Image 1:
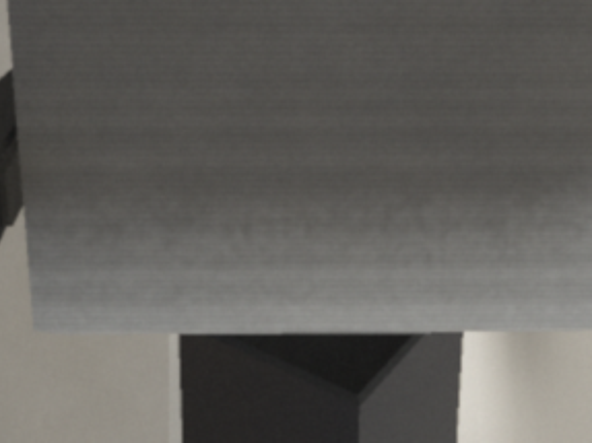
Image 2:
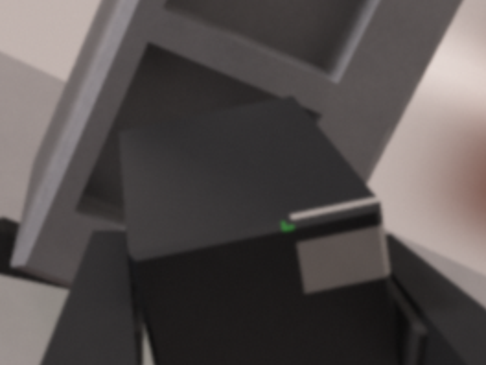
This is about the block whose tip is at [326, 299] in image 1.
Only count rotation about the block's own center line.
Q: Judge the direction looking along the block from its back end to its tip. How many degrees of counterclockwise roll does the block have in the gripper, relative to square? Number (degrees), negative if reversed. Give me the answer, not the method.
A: 13.3
